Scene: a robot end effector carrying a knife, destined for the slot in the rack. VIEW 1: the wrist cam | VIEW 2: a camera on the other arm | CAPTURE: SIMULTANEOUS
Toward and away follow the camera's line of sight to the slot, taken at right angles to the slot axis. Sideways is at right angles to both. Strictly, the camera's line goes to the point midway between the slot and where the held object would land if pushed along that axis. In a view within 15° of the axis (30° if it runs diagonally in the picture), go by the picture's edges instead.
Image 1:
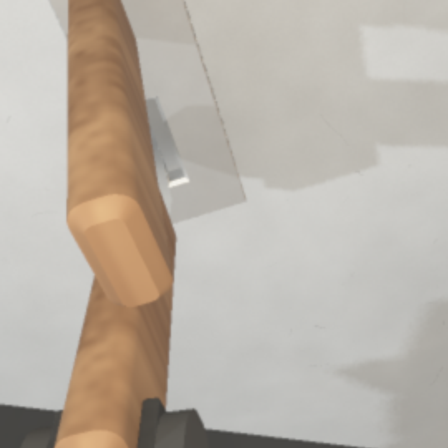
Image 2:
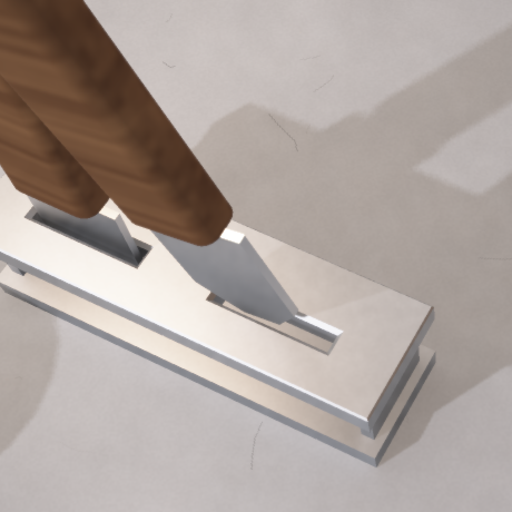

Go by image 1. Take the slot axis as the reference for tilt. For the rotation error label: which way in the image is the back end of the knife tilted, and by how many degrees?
Left, 7°
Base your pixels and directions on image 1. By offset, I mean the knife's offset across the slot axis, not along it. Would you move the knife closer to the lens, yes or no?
No
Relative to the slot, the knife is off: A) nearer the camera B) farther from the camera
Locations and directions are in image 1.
A
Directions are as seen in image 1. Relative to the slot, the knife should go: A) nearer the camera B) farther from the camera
B
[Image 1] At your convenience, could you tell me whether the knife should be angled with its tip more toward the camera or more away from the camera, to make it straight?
Toward
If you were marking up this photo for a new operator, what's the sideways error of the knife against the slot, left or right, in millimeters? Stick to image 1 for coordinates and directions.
Left, 1.8 mm
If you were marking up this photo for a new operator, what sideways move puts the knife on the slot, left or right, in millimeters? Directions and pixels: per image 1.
Right, 1.8 mm
